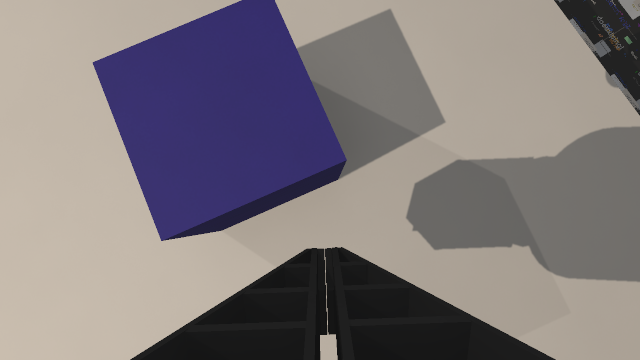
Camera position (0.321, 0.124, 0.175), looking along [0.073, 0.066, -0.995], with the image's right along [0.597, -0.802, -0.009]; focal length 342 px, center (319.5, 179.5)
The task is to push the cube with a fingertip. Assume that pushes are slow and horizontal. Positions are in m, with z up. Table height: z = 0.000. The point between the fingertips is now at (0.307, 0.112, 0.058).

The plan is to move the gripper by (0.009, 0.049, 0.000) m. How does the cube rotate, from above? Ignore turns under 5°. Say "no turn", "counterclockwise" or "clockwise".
clockwise

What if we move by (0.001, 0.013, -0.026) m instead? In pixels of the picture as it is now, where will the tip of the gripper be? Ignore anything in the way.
(300, 237)

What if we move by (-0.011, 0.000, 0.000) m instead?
(304, 296)
